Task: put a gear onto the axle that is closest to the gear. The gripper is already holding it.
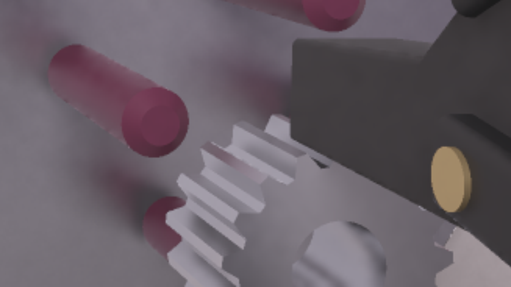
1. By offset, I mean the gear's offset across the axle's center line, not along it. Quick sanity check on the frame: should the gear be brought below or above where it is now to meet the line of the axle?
Above
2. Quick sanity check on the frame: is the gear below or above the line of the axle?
Below
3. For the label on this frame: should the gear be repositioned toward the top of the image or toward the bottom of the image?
Top
